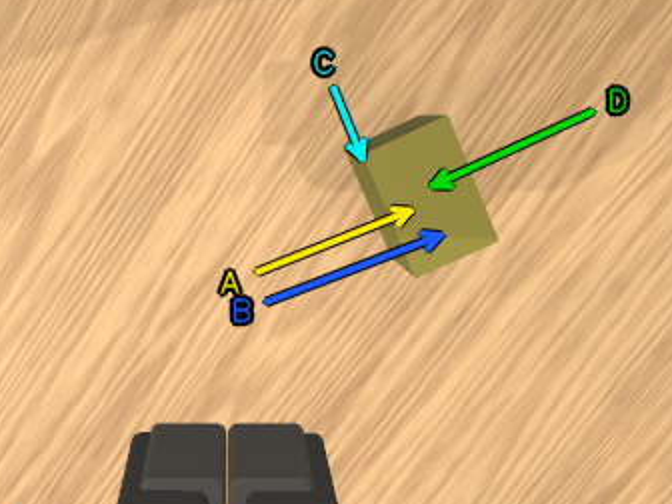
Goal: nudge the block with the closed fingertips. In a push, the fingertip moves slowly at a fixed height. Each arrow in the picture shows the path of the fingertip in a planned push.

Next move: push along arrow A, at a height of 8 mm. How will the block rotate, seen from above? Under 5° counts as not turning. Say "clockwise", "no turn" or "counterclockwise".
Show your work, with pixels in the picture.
The push goes from (257, 271) to (410, 210).
In the picture, it goes mostly right.
The center of mass is at (417, 193). Projected to the push's height, it's at (410, 190).
The push's line passes below the center of mass.
Pushing right, below the center of mass, turns it counterclockwise.
Answer: counterclockwise
